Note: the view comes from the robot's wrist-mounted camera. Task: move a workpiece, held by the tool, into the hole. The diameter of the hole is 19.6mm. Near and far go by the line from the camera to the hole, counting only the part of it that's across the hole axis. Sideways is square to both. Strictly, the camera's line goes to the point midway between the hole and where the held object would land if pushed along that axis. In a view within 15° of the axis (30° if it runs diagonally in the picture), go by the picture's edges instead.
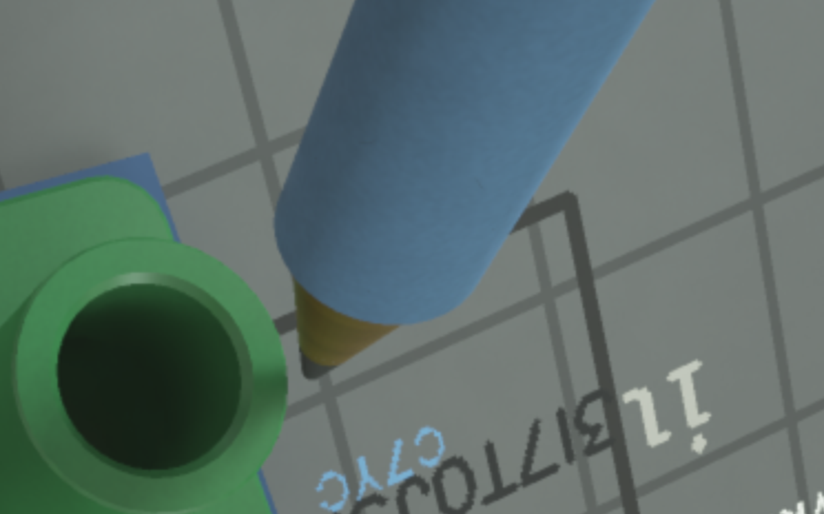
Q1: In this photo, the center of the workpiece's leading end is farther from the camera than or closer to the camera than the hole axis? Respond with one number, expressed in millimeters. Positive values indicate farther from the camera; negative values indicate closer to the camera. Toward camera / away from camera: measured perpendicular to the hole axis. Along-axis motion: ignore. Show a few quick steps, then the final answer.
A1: Leading end at (311, 372), hole at (152, 373)
Gap along the axis ≈ 0.5 mm
Pushed straight in, it lands at (309, 373)
Its miss has a component of 134.5 px farther from the camera
Scale that way ≈ 9.07 px/mm
Offset = 134.5 / 9.07 = 14.8 mm
So: 14.8

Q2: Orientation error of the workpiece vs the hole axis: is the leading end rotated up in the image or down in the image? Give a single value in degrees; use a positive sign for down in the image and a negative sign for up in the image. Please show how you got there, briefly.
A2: Leading end at (311, 372)
50 mm back along its center line: (470, 52)
If it were straight, that would be at (590, 230)
The difference has a component of 215.6 px up in the image
At about 13.54 px/mm, that's 215.6 / 13.54 = 15.9 mm
Its tail end leans asin(15.9 / 50) = 19° that way, so its leading end points down in the image
So: 19

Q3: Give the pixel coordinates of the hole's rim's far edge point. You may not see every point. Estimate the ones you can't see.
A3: (230, 329)

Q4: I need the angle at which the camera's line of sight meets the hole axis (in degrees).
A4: 22
